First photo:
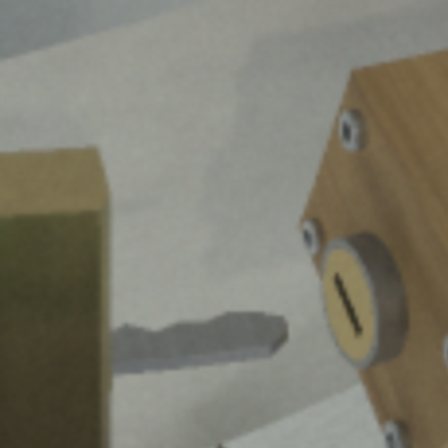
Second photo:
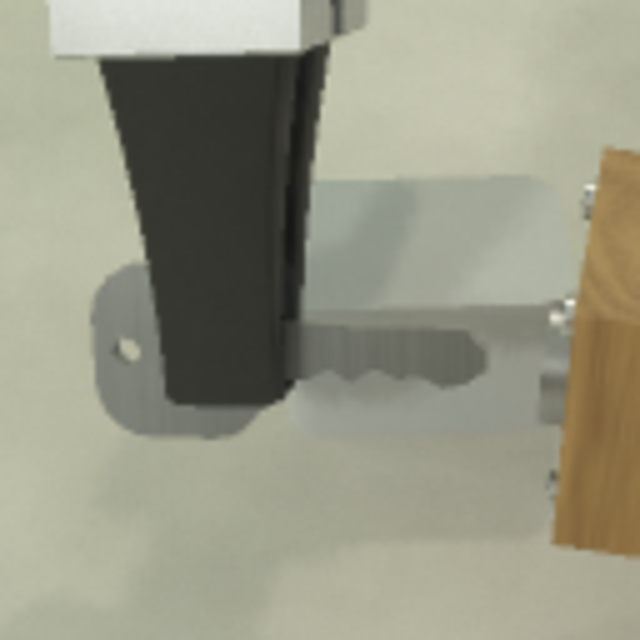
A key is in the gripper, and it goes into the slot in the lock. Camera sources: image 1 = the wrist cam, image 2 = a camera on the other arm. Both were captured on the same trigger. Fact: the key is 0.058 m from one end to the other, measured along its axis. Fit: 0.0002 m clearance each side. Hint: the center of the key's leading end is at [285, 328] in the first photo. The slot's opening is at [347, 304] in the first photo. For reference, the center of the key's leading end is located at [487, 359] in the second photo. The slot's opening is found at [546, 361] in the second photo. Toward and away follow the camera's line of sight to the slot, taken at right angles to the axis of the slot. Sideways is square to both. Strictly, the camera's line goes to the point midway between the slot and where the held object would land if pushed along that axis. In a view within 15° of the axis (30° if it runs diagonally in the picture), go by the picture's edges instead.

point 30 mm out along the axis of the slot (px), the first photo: [112, 354]
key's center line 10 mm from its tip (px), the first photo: [206, 338]
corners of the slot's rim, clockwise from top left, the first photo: [337, 270], [363, 330], [358, 339], [333, 279]
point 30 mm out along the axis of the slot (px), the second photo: [336, 332]
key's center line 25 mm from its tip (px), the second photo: [312, 354]
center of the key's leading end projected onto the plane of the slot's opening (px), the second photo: [545, 367]
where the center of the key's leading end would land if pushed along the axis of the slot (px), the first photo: [345, 313]
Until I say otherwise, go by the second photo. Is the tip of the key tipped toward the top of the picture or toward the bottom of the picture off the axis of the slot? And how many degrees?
up, 6°
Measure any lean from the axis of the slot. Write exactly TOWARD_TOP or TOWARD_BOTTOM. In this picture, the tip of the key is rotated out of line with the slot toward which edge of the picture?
TOWARD_TOP
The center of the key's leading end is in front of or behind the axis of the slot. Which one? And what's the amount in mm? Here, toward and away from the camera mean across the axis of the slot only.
in front, 1.5 mm
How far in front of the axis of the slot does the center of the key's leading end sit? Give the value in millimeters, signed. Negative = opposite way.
1.5
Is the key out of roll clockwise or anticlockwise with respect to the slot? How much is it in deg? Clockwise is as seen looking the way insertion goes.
anticlockwise, 28°
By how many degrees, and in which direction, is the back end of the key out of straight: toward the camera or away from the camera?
3°, away from the camera
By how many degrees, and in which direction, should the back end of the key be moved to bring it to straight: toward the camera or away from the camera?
3°, toward the camera
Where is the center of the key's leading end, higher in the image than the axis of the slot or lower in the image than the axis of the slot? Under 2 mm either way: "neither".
neither
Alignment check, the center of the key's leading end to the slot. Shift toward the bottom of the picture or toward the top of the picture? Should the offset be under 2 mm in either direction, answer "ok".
ok
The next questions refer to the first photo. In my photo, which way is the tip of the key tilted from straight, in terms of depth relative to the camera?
Toward the camera
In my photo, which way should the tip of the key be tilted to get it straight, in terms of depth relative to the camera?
Away from the camera
